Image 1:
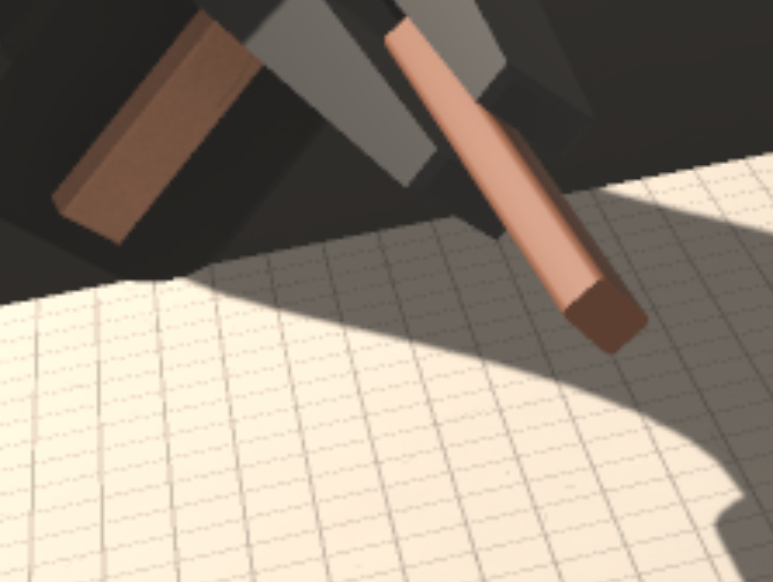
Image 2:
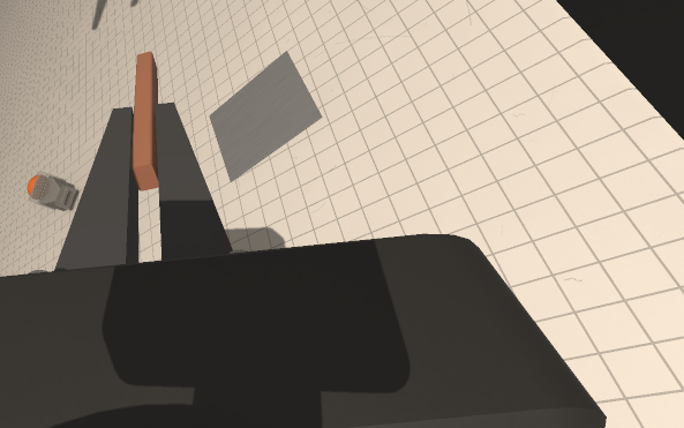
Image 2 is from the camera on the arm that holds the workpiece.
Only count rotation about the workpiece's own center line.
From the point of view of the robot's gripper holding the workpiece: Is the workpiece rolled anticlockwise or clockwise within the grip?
anticlockwise

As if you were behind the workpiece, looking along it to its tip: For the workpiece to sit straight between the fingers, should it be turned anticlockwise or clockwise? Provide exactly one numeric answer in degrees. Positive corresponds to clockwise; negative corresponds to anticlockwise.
10

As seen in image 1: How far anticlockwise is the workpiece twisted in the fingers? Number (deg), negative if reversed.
-10
